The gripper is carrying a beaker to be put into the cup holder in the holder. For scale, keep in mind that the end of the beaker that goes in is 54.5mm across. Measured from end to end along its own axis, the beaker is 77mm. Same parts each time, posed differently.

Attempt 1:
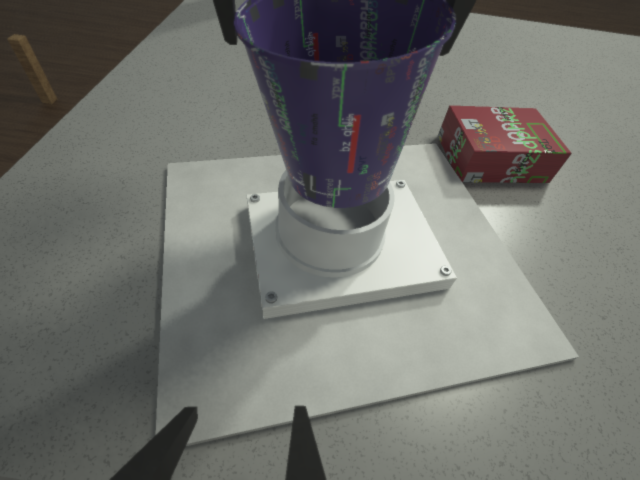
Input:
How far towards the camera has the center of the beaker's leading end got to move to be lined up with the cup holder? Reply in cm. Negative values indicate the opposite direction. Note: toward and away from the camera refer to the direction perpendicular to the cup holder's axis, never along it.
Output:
-0.1

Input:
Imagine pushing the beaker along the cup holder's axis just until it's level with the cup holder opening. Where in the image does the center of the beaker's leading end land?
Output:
(336, 190)

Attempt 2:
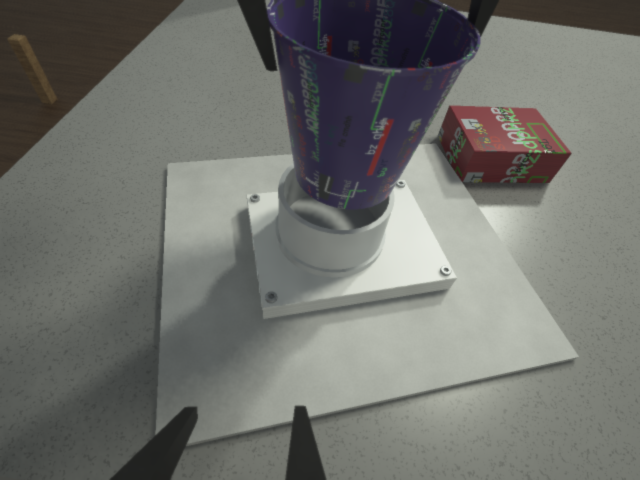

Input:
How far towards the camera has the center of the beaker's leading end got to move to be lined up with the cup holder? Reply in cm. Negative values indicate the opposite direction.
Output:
+0.1

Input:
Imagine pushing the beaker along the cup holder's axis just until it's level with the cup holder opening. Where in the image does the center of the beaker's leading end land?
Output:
(342, 189)

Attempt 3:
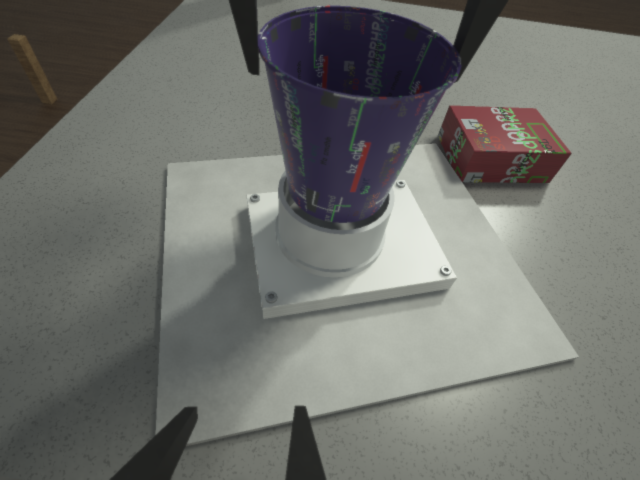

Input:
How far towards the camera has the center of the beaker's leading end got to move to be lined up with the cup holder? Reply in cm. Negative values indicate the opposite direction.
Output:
0.0

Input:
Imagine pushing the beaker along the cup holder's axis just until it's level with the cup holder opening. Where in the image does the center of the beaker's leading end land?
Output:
(336, 189)
